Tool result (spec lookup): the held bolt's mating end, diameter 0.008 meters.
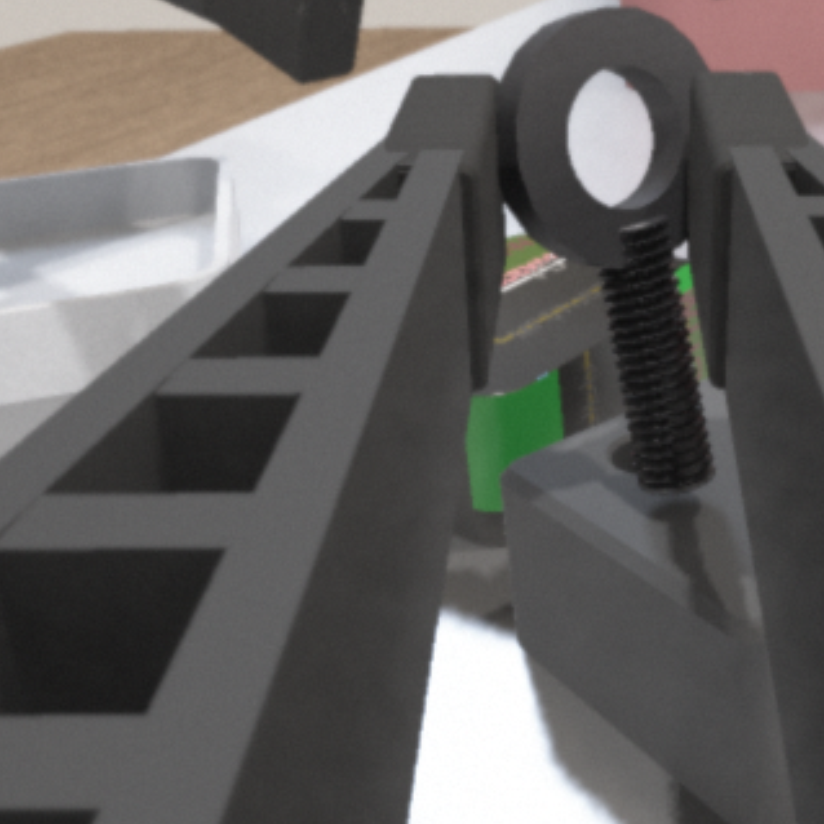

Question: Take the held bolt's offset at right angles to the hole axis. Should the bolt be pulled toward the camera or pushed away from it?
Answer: pushed
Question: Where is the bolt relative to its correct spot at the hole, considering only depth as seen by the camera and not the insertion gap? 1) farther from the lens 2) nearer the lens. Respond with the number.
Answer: 2
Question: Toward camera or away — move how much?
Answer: 11.3 mm away from the camera.
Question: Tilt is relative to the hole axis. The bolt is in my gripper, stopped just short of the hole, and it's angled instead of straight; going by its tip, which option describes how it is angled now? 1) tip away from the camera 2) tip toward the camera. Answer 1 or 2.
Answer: 2
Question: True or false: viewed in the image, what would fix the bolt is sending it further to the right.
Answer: False
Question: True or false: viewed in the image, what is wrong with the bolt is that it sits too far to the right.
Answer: True
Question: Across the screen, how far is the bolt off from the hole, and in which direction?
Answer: 2.6 mm to the right
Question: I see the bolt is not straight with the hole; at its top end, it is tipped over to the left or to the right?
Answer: It is tipped to the left.
